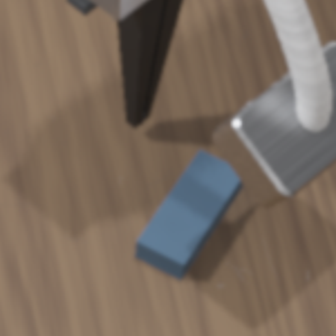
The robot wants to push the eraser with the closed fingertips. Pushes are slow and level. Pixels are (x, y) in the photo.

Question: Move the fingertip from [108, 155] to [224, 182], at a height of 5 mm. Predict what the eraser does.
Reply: It slides, and turns clockwise by about 30° (seen from above).
